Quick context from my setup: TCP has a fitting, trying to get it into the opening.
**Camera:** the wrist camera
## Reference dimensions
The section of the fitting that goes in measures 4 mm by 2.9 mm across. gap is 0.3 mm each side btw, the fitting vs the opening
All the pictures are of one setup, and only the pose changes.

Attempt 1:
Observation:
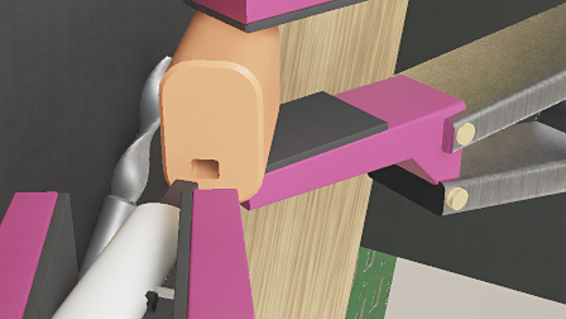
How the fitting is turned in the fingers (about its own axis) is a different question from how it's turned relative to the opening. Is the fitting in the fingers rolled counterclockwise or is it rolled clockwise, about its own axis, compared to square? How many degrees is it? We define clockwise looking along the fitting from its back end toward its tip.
2° clockwise
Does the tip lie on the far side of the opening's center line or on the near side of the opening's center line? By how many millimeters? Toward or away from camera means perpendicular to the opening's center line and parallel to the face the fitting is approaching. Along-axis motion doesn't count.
2.5 mm to the far side
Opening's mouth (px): (205, 169)

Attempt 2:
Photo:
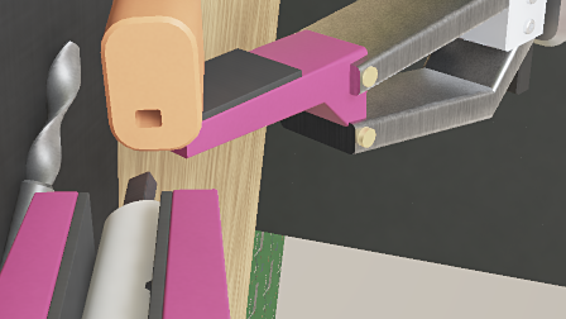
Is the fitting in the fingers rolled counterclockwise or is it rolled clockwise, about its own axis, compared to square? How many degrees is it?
25° counterclockwise
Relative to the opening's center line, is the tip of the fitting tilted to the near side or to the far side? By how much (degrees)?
3° to the near side
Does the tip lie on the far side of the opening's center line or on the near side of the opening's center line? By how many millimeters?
2.4 mm to the far side
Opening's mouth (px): (148, 118)

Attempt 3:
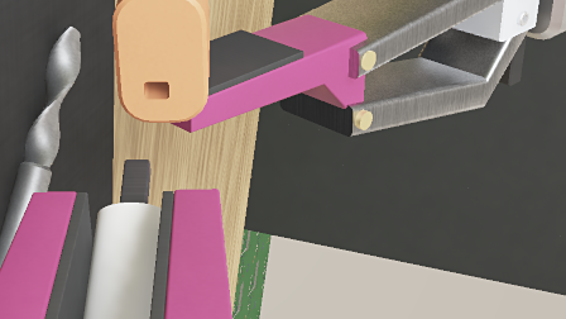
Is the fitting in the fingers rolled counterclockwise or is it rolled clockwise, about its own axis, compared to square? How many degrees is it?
0°
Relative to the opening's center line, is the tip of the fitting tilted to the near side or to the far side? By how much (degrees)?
17° to the near side
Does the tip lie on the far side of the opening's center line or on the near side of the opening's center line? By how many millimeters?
1.1 mm to the far side
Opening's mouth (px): (156, 90)

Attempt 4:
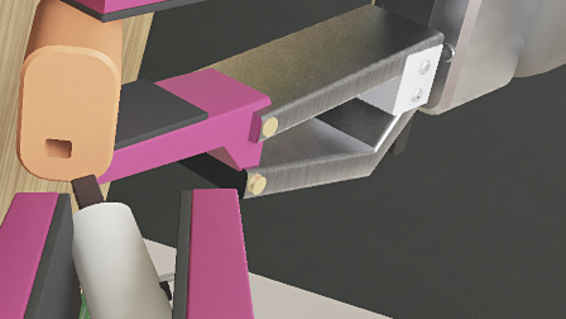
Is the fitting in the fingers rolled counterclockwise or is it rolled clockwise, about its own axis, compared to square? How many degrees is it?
5° counterclockwise
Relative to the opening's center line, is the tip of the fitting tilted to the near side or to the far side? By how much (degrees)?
0°
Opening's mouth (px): (58, 148)

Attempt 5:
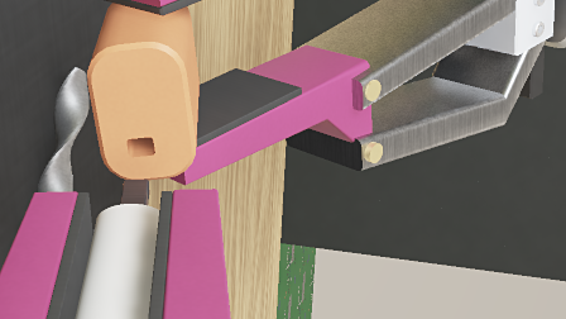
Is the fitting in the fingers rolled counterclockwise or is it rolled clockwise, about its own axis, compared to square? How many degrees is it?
0°
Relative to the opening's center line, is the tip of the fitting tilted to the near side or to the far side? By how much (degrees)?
0°
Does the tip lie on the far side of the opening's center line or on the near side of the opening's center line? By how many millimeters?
1.5 mm to the far side
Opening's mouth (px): (140, 147)

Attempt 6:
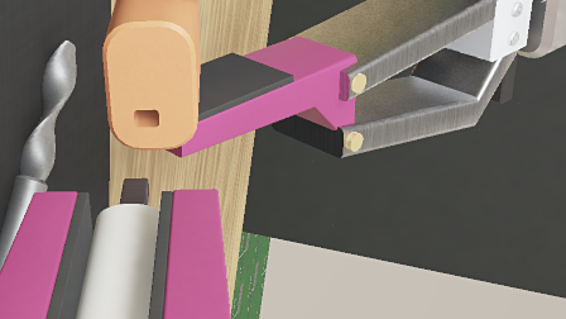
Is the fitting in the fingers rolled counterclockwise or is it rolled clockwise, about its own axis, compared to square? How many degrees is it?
0°
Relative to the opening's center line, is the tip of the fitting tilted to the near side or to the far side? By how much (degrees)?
0°
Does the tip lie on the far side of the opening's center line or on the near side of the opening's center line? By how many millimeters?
0.0 mm
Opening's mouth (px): (146, 118)

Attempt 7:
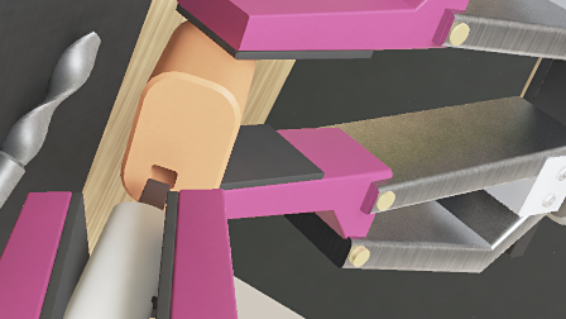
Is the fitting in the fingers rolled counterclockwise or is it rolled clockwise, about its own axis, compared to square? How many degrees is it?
18° clockwise
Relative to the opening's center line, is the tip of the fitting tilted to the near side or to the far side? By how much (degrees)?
0°
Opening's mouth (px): (162, 176)

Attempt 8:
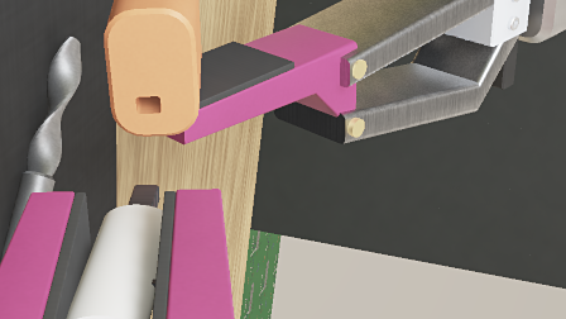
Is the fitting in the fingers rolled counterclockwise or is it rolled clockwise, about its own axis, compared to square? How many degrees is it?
0°
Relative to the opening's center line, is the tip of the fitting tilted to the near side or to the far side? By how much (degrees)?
4° to the far side
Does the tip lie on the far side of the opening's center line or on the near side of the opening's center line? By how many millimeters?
2.2 mm to the far side
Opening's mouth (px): (148, 105)
